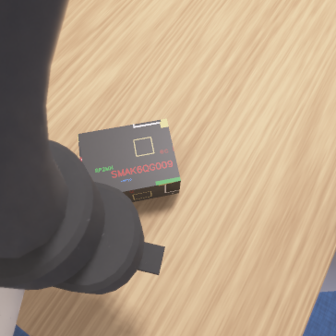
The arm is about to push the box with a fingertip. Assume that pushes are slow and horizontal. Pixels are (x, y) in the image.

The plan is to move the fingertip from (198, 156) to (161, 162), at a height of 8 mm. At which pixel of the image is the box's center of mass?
(129, 164)

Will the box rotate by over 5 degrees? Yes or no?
No
